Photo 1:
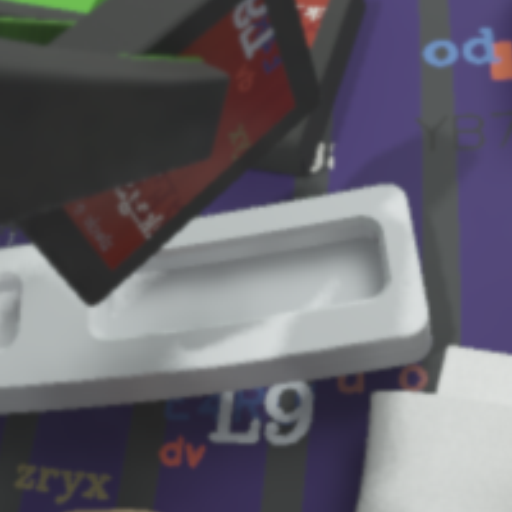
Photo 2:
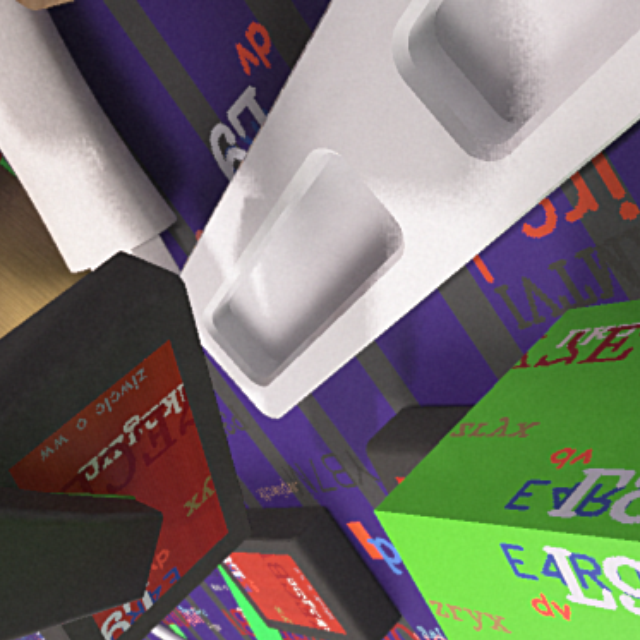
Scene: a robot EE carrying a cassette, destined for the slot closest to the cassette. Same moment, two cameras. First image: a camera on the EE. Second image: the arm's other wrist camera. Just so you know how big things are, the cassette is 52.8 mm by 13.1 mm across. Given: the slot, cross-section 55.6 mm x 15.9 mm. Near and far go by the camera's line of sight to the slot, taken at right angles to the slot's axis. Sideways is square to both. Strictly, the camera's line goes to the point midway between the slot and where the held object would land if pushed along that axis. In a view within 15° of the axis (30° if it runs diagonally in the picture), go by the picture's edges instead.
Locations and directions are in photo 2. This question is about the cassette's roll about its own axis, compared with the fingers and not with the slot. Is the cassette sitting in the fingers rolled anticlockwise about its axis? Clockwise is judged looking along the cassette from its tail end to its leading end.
no

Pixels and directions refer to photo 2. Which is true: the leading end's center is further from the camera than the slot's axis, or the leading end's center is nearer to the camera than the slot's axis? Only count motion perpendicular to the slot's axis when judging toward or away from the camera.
nearer

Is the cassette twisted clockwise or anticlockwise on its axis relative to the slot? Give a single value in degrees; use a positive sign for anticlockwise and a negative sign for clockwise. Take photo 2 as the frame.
+40
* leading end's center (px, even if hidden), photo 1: [189, 181]
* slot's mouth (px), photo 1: [233, 279]
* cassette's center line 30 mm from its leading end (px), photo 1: [128, 61]
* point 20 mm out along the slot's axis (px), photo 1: [203, 225]
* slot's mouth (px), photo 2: [285, 289]
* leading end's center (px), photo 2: [194, 409]
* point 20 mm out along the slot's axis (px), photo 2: [199, 361]
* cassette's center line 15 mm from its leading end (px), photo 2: [122, 472]
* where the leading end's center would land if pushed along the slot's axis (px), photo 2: [307, 312]
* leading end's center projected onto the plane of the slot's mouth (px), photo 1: [229, 256]

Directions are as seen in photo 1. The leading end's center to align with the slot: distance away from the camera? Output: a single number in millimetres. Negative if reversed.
-4.8

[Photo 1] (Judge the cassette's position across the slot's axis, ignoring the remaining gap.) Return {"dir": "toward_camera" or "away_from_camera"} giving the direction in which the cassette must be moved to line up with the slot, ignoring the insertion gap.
{"dir": "toward_camera"}
